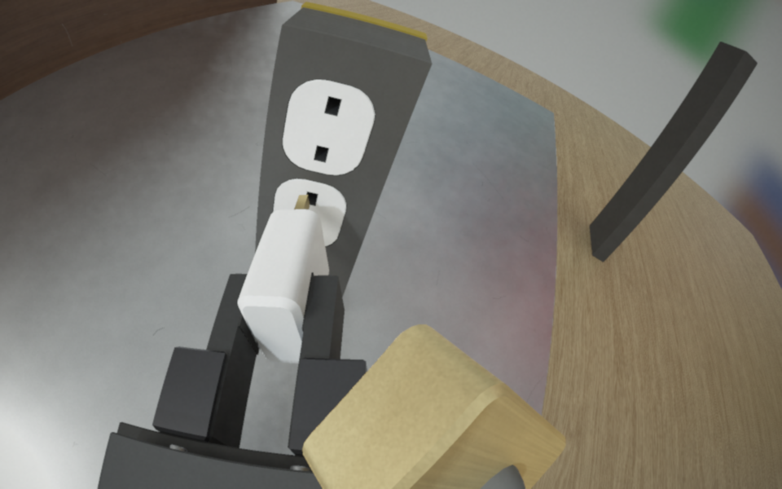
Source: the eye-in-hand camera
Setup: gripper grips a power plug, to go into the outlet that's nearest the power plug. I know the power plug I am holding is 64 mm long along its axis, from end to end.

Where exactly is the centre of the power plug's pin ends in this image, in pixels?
(308, 219)
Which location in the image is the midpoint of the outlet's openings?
(307, 216)
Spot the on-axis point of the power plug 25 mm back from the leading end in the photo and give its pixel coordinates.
(297, 258)
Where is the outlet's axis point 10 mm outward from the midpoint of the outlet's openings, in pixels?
(304, 231)
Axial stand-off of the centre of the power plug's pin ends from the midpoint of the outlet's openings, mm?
3 mm
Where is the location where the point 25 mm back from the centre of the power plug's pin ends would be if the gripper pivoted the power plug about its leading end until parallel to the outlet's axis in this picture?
(298, 261)
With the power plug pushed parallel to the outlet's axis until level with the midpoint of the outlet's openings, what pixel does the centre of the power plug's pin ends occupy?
(309, 215)
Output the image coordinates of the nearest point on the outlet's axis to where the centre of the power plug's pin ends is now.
(306, 220)
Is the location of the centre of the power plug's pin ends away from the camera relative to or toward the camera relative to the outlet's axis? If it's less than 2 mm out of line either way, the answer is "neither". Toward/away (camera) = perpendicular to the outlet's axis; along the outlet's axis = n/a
neither
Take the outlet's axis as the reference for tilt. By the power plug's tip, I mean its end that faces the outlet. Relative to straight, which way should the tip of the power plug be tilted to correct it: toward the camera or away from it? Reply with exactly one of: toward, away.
toward
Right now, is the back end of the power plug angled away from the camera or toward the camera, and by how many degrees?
Toward the camera, 4 degrees
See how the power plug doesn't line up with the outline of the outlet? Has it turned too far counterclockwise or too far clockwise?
counterclockwise
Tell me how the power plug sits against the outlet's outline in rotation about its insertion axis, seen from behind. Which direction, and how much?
Counterclockwise, 18 degrees
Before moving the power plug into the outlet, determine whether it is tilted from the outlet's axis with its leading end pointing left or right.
Right
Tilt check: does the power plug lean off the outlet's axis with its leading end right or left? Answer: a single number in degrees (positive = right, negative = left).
2
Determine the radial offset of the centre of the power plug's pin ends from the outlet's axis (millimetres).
1
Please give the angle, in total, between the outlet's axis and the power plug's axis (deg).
5
